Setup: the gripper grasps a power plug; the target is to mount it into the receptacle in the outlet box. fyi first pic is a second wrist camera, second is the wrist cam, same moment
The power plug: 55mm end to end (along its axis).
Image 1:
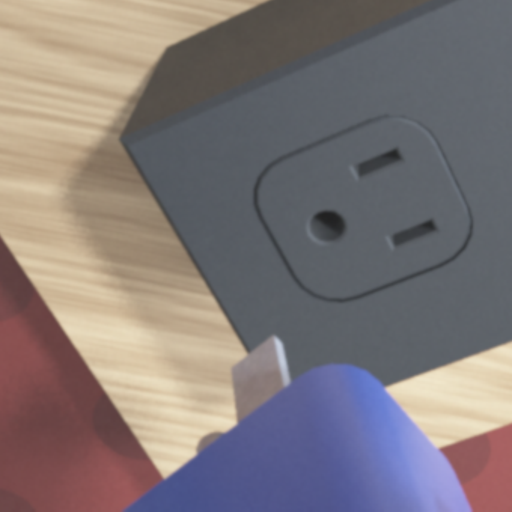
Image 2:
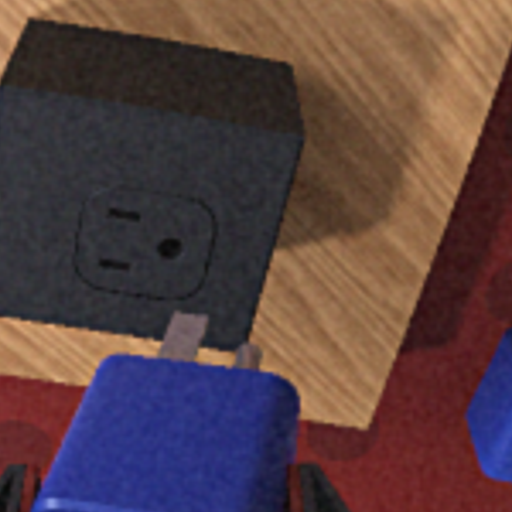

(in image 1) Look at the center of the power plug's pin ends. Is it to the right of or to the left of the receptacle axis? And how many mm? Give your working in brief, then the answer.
Tip at [255, 417], receptacle at [363, 212]
Gap along the axis ≈ 34.9 mm
Pushed straight in, it lands at [274, 260]
Its miss has a component of 85.8 px left
Scale that way ≈ 6.74 px/mm
Offset = 85.8 / 6.74 = 12.7 mm
Answer: 12.7 mm left
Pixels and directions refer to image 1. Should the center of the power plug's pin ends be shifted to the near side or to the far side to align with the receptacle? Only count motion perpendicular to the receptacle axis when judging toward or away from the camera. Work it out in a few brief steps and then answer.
Image 1: tip at [255, 417], receptacle at [363, 212]
Image 2: tip at [219, 347], receptacle at [144, 245]
Let g be the gap along the axis, d the offset away from image 1's camera, and s the offset to the right in image 1
s ≈ -12.7 mm
In image 1 it looks 23.4 mm out along the axis: 0.48 g + 0.87 d + 0.08 s = 23.4
In image 2 it looks 17.7 mm out along the axis: 0.52 g - 0.72 d - 0.47 s = 17.7
Solving: g = 34.8 mm, d = 8.9 mm
Answer: Near side
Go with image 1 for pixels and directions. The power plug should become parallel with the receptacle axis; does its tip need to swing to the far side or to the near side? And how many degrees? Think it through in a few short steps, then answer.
Tip at [255, 417]
10 mm back along its center line: [262, 469]
If it were straight, that would be at [247, 479]
The difference has a component of 9.9 px to the near side
At about 7.25 px/mm, that's 9.9 / 7.25 = 1.4 mm
Its back end leans asin(1.4 / 10) = 8° that way, so its tip points to the far side
Answer: 8 degrees to the near side
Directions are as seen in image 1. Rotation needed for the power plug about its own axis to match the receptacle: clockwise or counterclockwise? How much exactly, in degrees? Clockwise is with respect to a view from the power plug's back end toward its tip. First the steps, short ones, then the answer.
Across its tip, its midline runs from [200, 458] to [310, 375]
Matched to the receptacle, that would run from [193, 448] to [317, 385]
So it's rolled about 11° counterclockwise
Answer: 11 degrees clockwise
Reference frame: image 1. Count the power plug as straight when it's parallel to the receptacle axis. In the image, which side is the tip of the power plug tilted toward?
Left
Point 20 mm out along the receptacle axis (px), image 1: [365, 288]
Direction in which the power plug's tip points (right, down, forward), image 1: [-0.12, -0.25, 0.96]
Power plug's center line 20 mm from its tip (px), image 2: [196, 416]
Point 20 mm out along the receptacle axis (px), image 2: [139, 297]
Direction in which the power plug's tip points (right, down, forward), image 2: [0.18, -0.66, 0.73]
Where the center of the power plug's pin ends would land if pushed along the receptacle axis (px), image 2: [217, 249]
